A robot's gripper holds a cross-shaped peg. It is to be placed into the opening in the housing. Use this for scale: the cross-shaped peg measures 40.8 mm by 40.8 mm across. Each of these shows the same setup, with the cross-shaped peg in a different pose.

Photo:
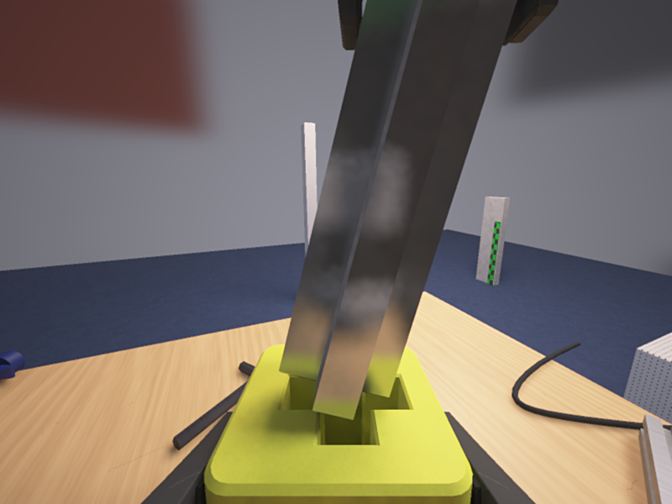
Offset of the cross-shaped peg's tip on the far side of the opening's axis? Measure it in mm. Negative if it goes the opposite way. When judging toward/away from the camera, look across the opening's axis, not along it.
0.0

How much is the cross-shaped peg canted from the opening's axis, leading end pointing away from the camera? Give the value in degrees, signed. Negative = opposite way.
0

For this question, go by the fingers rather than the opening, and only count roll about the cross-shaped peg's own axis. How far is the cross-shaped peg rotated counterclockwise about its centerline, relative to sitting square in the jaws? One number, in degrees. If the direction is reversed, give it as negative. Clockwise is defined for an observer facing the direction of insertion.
4
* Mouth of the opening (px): [344, 389]
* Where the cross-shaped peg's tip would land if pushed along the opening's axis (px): [333, 389]
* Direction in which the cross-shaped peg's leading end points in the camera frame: [-0.25, 0.95, 0.17]

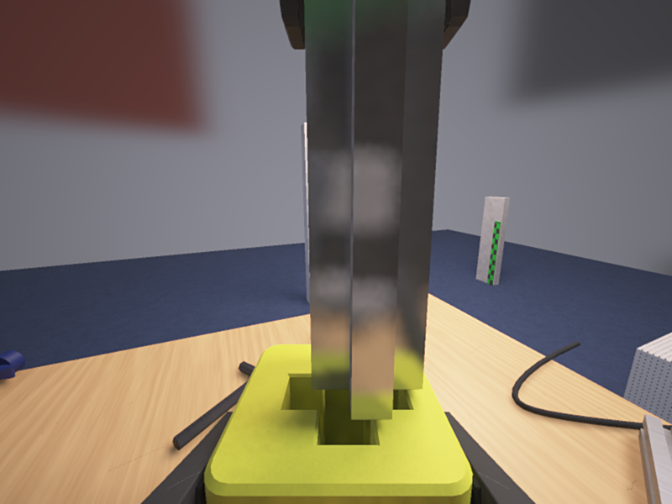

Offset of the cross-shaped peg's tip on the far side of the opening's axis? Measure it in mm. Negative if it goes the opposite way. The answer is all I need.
2.5

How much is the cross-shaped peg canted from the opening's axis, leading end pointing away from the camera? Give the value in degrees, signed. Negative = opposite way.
0

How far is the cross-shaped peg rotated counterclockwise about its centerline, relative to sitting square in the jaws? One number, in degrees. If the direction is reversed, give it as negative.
0
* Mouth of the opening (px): [344, 389]
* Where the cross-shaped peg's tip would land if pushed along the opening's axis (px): [365, 386]
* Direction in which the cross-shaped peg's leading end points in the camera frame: [0.00, 0.99, 0.17]

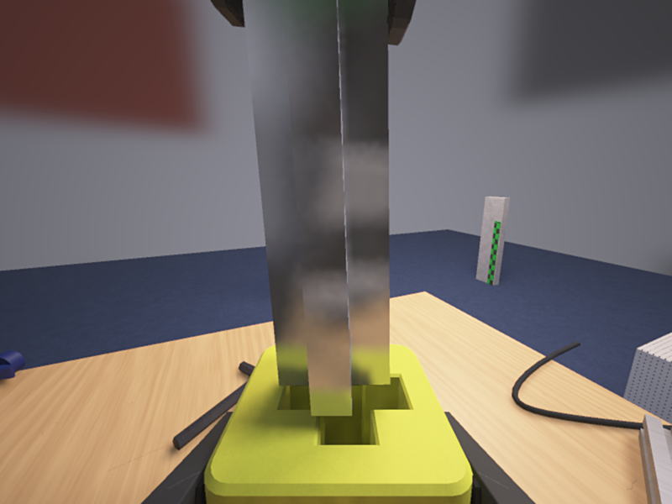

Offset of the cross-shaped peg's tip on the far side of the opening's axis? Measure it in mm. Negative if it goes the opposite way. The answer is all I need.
2.1

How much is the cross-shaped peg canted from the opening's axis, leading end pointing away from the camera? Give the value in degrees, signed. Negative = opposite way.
1
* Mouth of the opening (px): [344, 389]
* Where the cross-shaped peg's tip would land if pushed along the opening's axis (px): [335, 386]
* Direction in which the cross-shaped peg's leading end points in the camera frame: [0.04, 0.98, 0.19]

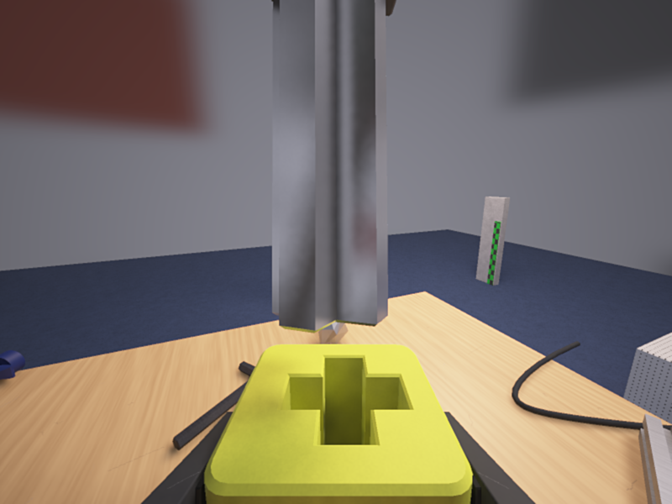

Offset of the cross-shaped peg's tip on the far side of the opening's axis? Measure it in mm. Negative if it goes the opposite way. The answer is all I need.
-0.8

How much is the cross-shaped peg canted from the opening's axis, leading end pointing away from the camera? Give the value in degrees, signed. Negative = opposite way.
-11
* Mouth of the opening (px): [344, 389]
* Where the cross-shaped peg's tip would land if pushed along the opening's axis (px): [328, 391]
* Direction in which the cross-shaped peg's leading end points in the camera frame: [0.00, 1.00, -0.03]

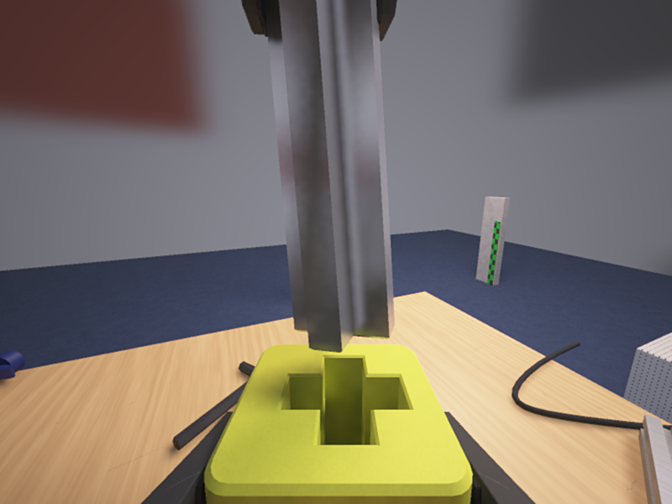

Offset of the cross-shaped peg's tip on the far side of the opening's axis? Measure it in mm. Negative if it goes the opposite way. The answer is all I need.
13.9

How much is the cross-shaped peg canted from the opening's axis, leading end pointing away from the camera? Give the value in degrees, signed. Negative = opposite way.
-4

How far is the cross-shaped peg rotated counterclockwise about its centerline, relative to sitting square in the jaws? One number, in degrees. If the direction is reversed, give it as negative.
-26
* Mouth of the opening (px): [344, 389]
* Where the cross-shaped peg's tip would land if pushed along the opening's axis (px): [344, 367]
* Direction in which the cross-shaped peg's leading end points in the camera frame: [0.07, 0.99, 0.10]

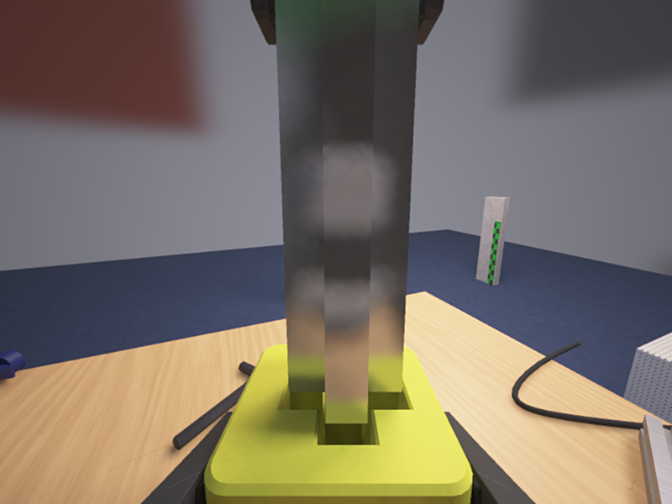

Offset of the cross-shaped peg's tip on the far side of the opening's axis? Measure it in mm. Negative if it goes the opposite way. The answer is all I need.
0.0

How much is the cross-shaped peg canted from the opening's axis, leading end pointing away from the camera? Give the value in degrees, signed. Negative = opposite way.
0

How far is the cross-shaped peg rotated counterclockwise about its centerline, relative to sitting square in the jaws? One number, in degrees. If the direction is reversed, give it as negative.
0
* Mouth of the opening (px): [344, 389]
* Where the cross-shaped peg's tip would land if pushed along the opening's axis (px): [344, 389]
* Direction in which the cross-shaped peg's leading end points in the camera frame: [0.00, 0.99, 0.17]

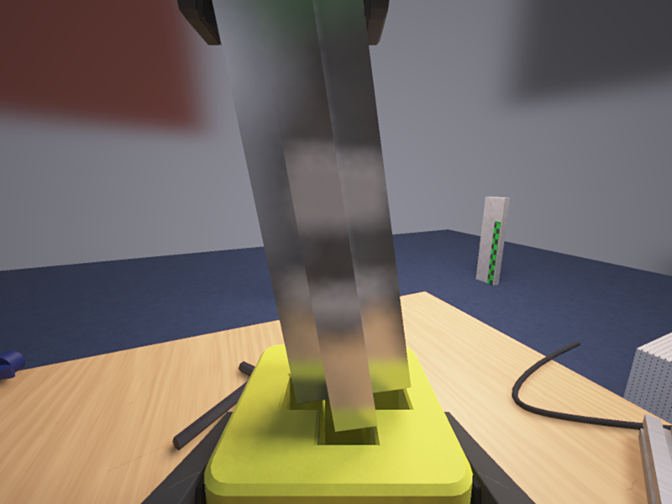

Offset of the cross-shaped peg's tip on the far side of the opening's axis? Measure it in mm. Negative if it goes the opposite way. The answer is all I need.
-1.8

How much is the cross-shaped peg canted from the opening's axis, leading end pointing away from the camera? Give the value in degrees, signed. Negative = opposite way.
1

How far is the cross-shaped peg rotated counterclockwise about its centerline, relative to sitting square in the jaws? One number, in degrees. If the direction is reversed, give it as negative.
0
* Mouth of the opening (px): [344, 389]
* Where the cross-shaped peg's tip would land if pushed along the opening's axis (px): [353, 393]
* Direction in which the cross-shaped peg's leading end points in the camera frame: [0.16, 0.97, 0.17]

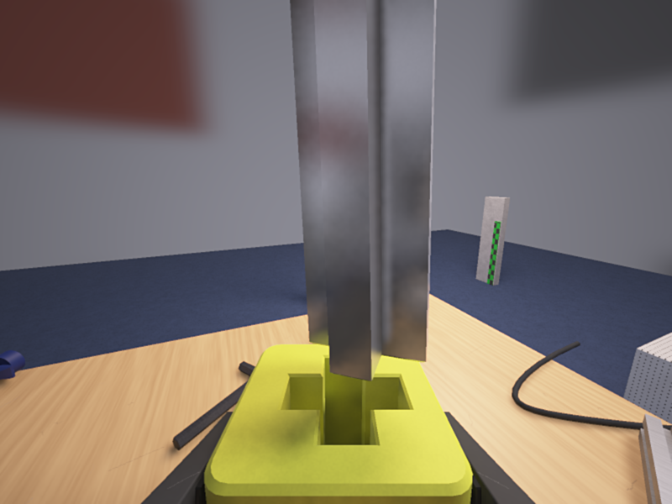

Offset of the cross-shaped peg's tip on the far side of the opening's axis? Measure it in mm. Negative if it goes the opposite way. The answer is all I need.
-2.4
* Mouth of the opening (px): [344, 389]
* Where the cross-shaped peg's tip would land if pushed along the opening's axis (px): [366, 395]
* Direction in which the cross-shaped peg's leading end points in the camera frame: [0.03, 0.98, 0.17]
